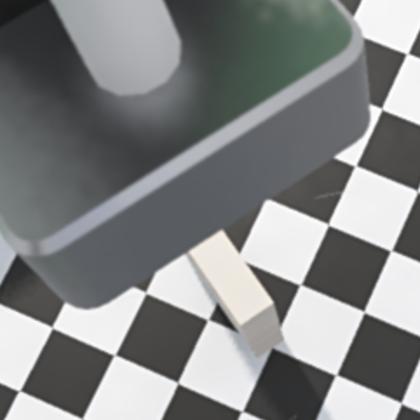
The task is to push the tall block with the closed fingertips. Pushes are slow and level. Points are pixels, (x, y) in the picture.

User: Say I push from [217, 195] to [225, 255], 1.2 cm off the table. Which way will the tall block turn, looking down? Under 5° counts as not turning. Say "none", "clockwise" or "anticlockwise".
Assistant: anticlockwise
